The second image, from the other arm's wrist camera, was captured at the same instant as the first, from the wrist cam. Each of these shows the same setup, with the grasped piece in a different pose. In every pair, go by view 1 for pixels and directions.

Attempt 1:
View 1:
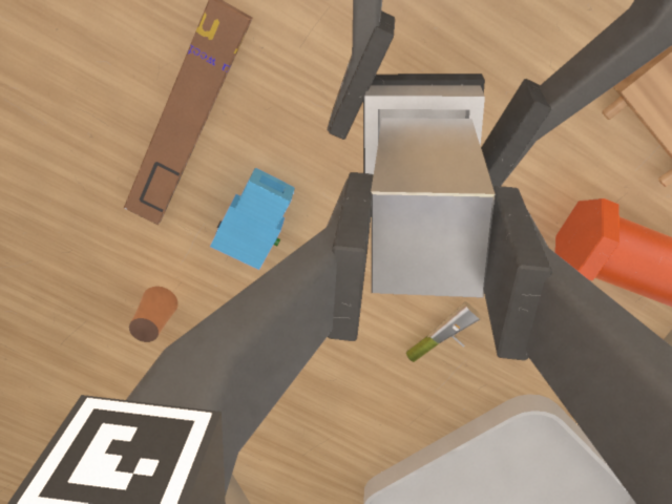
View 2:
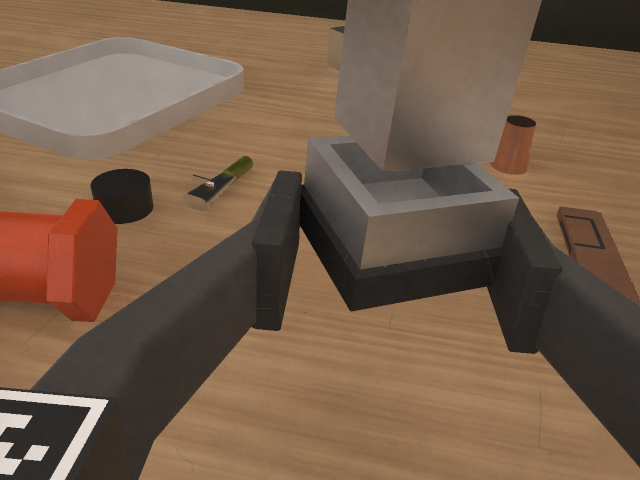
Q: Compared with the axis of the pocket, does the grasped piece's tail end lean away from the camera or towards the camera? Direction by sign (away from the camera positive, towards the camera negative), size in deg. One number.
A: 0

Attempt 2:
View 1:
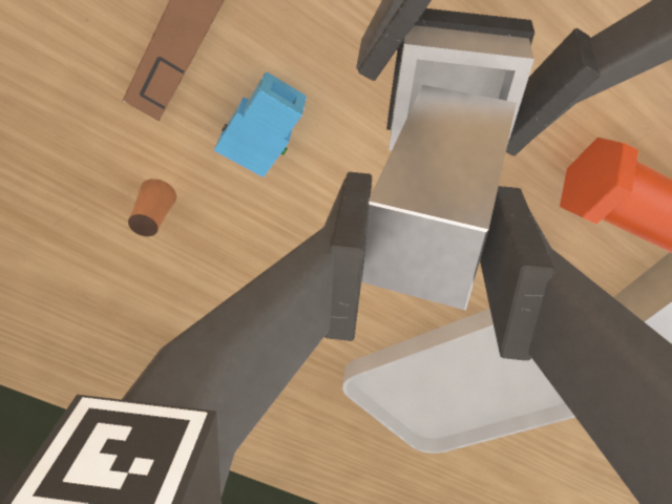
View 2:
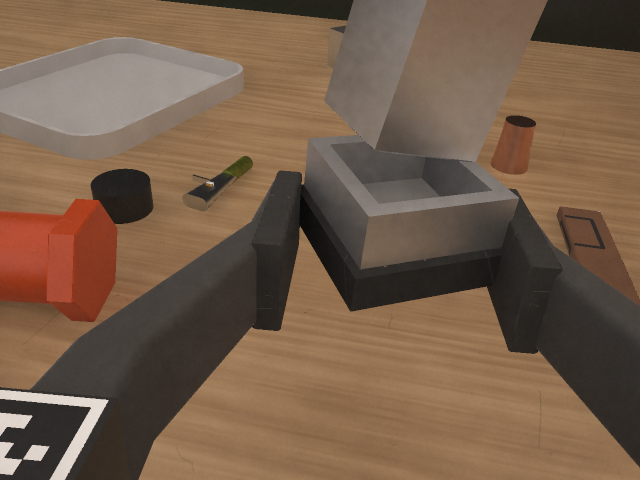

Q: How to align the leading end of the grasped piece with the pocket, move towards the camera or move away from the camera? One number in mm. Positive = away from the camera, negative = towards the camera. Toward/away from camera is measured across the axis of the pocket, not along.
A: -4.3

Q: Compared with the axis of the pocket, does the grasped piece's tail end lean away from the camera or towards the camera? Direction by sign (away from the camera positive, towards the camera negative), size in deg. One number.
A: -2

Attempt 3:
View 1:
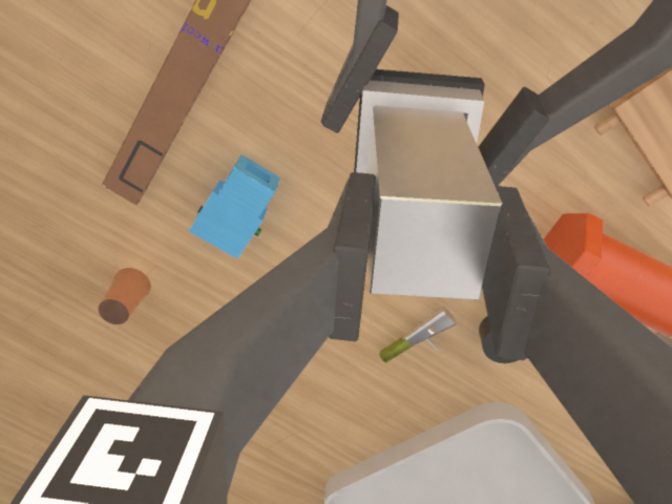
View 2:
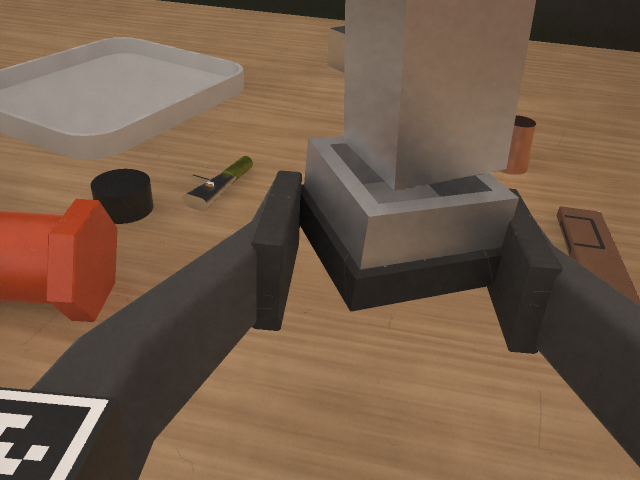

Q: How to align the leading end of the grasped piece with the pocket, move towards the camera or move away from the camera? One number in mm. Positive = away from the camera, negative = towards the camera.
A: 2.3

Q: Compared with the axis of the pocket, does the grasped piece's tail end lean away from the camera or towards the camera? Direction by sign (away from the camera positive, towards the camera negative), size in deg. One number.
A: 5

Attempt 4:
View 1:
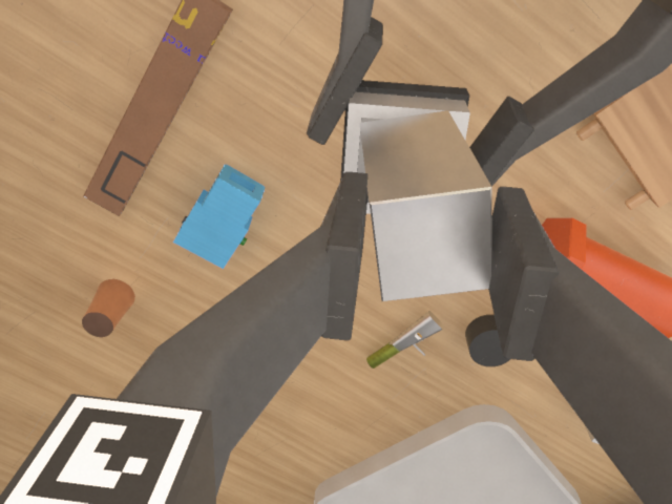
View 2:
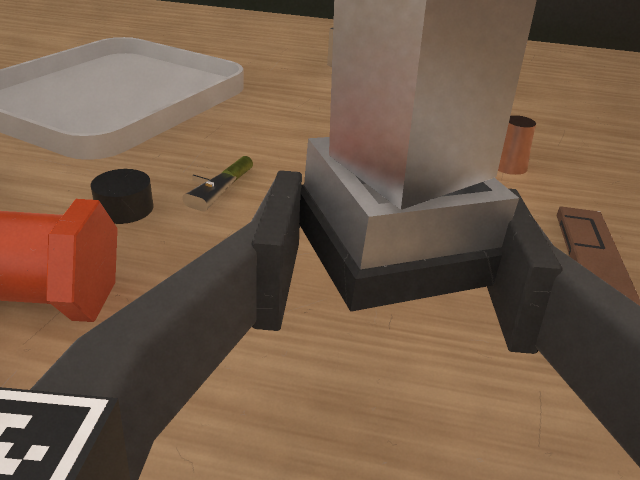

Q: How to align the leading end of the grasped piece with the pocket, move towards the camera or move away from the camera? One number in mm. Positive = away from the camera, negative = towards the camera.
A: 2.6

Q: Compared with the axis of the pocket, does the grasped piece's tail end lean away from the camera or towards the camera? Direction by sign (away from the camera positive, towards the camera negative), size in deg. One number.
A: 1

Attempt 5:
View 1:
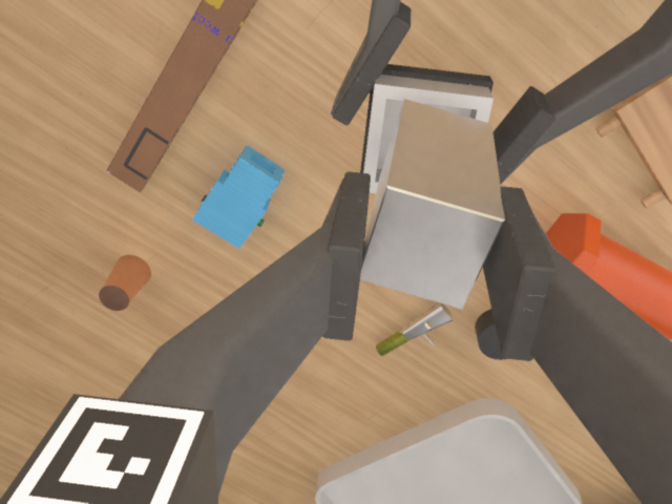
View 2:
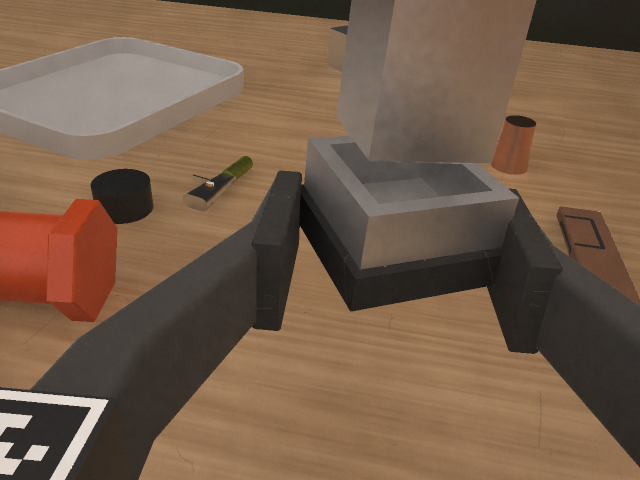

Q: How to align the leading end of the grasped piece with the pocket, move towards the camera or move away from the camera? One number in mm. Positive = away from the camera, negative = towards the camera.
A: 1.3

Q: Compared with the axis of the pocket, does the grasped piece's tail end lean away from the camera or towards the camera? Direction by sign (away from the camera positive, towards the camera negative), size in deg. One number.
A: 4

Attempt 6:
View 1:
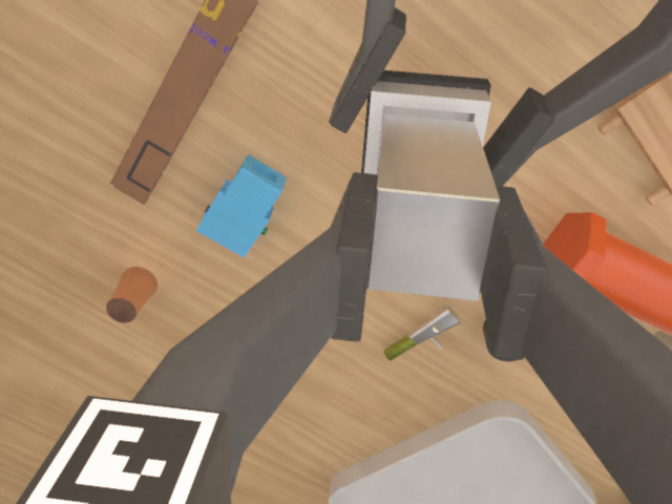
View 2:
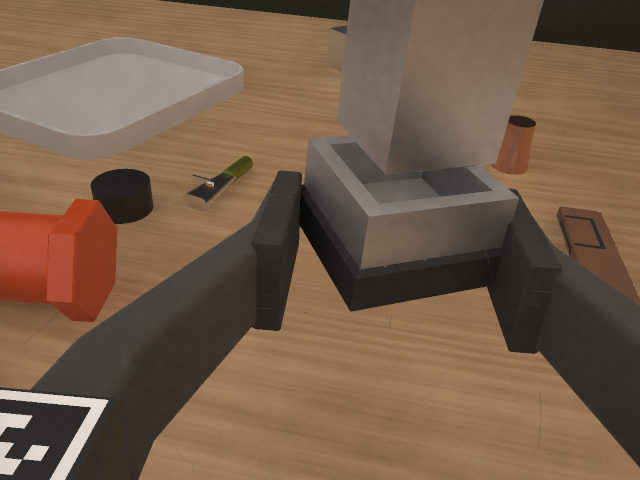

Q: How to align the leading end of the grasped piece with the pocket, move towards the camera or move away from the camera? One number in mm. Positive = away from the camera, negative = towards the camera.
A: 0.0

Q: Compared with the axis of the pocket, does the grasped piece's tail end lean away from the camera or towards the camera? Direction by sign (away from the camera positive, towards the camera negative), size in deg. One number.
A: 0
